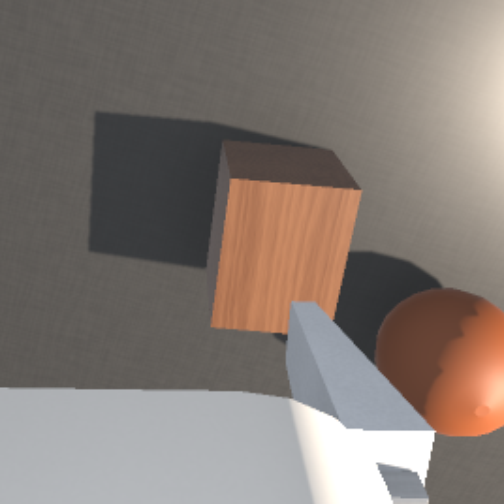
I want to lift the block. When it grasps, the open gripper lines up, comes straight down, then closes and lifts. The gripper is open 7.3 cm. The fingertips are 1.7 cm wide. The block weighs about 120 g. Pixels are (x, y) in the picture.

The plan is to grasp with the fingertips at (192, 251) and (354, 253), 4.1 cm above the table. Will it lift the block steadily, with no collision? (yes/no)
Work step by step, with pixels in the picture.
Way in: clear.
The fingers overlap it by 1.1 cm from their tips.
Width at the pads: 5.5 cm
Once gripped, the pads press on it head-on.
Weight: about 120 g
Center of mass: (274, 234), 0.2 cm horizontally from the middle of where it's gripped
The pads can hold that.
Answer: yes
